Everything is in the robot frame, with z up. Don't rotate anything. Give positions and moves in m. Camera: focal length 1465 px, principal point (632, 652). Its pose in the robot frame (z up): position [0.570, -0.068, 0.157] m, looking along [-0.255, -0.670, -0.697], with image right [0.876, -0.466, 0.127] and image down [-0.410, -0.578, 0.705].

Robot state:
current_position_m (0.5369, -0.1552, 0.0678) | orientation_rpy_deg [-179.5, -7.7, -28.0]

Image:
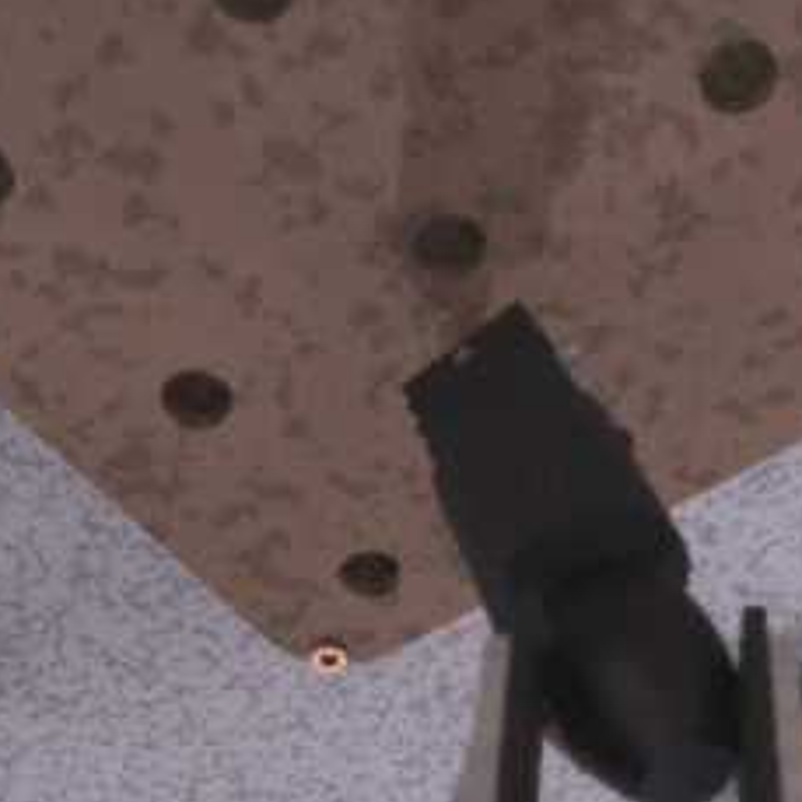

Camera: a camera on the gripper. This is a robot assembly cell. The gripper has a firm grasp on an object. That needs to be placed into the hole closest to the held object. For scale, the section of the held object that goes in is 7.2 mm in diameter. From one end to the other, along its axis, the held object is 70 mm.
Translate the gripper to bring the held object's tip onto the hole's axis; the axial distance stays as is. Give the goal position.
(0.5411, -0.1468, 0.0678)
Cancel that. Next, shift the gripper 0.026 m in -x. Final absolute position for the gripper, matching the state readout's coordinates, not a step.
(0.5109, -0.1552, 0.0678)
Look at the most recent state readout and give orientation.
[-179.5, -7.7, -28.0]
